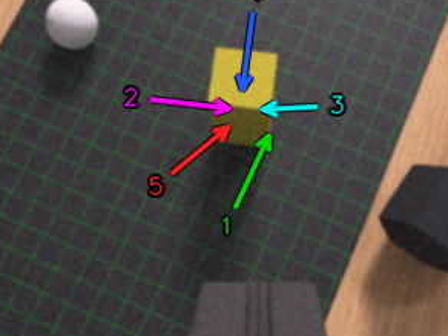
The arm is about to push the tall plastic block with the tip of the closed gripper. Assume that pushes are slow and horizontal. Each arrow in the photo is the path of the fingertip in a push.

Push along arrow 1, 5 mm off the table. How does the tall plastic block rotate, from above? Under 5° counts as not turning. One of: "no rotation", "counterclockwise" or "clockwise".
counterclockwise
